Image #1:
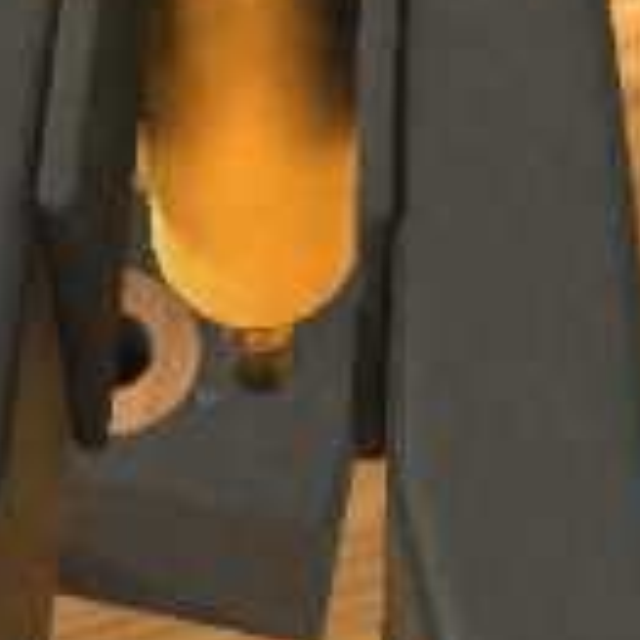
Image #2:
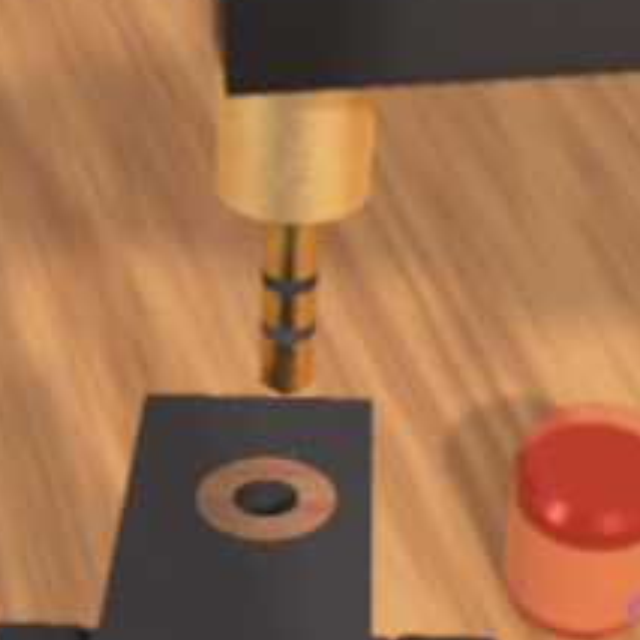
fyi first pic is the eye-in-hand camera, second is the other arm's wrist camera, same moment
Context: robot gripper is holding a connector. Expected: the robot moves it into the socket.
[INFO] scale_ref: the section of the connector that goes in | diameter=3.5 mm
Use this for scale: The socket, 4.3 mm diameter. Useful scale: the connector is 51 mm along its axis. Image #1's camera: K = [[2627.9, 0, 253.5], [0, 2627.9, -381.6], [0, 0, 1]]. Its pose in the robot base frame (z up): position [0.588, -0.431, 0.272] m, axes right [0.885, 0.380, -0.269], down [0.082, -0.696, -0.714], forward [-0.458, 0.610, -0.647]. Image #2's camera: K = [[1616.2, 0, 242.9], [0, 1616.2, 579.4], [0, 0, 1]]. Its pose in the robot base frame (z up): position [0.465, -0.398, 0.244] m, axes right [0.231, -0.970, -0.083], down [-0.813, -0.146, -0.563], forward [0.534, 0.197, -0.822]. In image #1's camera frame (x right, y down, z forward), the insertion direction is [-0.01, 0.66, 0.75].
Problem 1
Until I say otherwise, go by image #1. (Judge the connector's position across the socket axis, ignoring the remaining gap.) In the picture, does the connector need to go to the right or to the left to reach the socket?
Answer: It needs to go to the left.
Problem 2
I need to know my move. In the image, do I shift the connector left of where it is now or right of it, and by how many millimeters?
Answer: Left of it, 7.4 mm
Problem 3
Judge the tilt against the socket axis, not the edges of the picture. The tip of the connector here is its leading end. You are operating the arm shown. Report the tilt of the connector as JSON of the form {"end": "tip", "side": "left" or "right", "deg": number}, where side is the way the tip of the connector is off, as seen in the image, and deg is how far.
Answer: {"end": "tip", "side": "right", "deg": 2}
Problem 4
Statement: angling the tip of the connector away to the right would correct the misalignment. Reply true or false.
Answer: false
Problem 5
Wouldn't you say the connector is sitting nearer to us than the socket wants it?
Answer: Yes
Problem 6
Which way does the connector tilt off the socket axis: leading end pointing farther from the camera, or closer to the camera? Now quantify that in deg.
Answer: 1° farther
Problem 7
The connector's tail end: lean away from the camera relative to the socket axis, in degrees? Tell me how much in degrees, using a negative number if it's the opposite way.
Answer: -1
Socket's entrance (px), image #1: [111, 350]
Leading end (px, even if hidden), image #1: [261, 364]
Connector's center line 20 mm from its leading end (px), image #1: [253, 166]
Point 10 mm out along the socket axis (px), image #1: [105, 255]
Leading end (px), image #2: [285, 384]
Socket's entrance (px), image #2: [266, 498]
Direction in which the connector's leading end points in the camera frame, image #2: [-0.02, 0.77, 0.64]
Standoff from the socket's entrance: 3.6 mm
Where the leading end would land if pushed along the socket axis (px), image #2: [285, 430]
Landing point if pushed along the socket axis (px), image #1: [260, 397]
